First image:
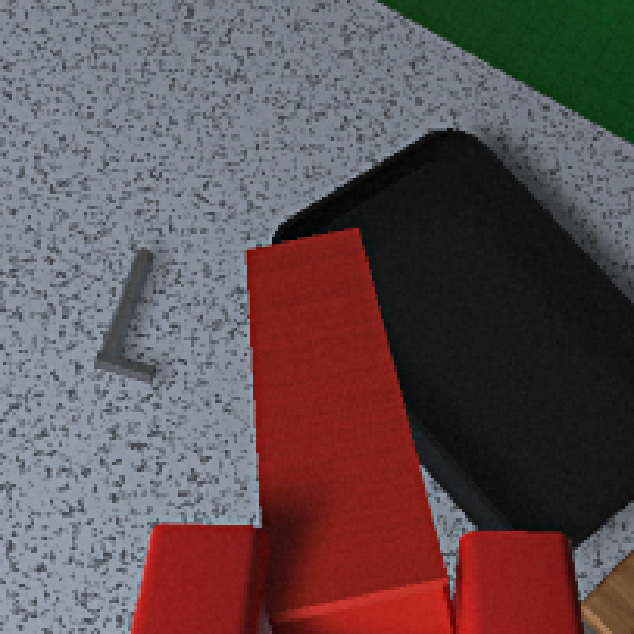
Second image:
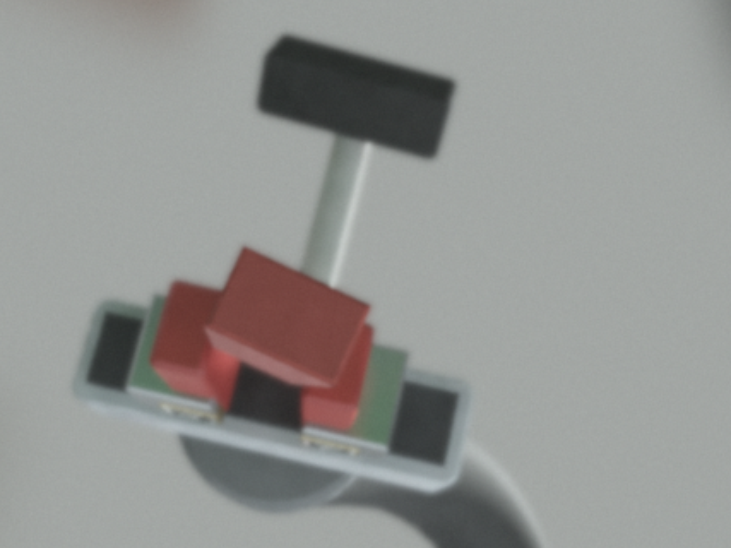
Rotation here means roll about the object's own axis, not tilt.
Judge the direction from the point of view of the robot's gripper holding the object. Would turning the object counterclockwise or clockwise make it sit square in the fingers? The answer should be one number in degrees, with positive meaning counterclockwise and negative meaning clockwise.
-12
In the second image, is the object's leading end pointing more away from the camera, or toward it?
Toward
